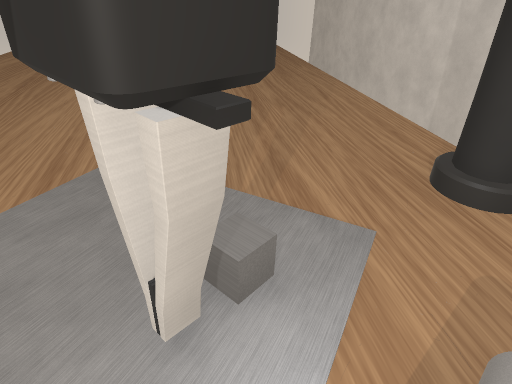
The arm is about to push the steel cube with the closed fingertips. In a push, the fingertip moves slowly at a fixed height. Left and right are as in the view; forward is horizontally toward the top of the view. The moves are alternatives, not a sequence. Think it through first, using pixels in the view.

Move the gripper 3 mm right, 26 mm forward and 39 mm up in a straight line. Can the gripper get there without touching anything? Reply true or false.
Path of the gripper's tip: (177, 321) to (185, 233)
Height above the table: 7 mm to 46 mm
Nothing is in the way.
Answer: true

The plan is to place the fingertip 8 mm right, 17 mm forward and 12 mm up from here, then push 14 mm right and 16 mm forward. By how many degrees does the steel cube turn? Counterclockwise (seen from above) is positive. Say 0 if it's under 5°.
Center of mass: (237, 255)
Path: (195, 283) to (223, 263)
The line of the push goes through the center of mass.
That leaves almost no lever to turn it.
Answer: 0

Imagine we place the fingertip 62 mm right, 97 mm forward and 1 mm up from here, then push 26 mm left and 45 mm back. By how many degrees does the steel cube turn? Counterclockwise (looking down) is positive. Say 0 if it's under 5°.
Center of mass: (237, 255)
Path: (282, 218) to (247, 256)
The line of the push goes through the center of mass.
That leaves almost no lever to turn it.
Answer: 0

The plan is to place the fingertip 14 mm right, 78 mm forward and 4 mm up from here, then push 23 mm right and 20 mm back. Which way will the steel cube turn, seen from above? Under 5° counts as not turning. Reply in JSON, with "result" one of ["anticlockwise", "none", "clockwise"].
Center of mass: (237, 255)
Path: (218, 227) to (249, 246)
Looking along the push, its line passes 17 mm left of the center of mass.
Pushing on the left turns it clockwise.
Answer: {"result": "clockwise"}

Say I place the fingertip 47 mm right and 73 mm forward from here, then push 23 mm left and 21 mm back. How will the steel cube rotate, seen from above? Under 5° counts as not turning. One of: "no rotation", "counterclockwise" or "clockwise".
Center of mass: (237, 255)
Path: (262, 237) to (229, 256)
Looking along the push, its line passes 12 mm right of the center of mass.
Pushing on the right turns it counterclockwise.
Answer: counterclockwise

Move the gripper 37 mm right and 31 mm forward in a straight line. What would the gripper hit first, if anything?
Path of the gripper's tip: (177, 321) to (247, 280)
Height above the table: 7 mm to 7 mm
After 24 mm, a finger hits the steel cube at (216, 246).
Answer: The steel cube

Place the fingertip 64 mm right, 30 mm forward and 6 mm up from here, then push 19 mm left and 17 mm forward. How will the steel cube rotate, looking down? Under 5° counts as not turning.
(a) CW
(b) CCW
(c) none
Center of mass: (237, 255)
Path: (293, 275) to (261, 255)
Looking along the push, its line passes 14 mm right of the center of mass.
Pushing on the right turns it counterclockwise.
Answer: b
